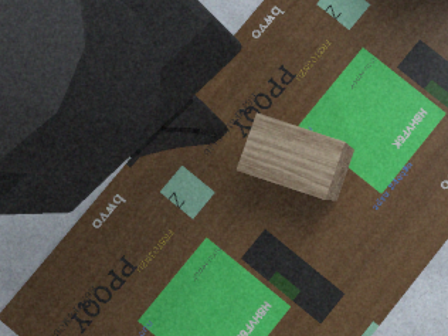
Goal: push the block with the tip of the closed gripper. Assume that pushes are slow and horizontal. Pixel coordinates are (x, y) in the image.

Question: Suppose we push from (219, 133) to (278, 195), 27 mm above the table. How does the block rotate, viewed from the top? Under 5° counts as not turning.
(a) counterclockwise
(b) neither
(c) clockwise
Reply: a
